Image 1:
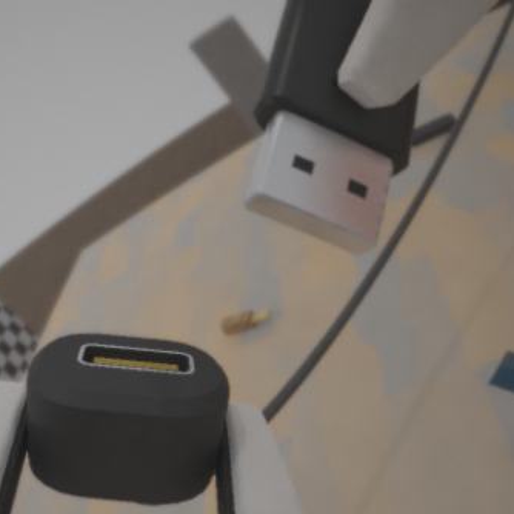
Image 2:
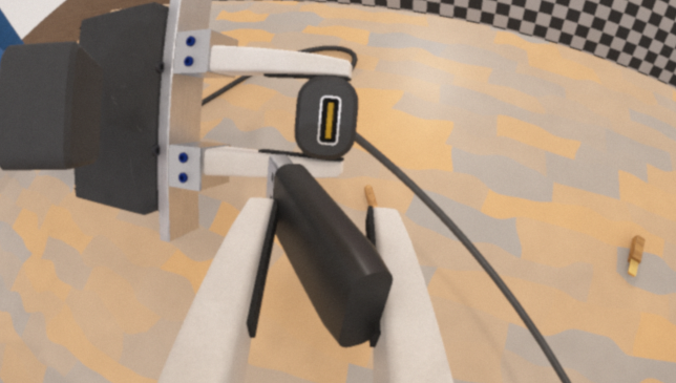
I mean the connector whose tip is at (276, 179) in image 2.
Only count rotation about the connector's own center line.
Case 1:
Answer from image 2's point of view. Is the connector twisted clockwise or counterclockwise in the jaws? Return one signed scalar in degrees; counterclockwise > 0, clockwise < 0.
-4
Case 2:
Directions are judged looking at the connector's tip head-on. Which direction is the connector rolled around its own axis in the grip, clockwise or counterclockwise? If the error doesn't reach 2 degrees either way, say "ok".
Counterclockwise
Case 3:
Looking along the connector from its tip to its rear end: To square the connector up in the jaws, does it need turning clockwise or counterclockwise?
Clockwise
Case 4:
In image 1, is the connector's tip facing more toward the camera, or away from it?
Toward
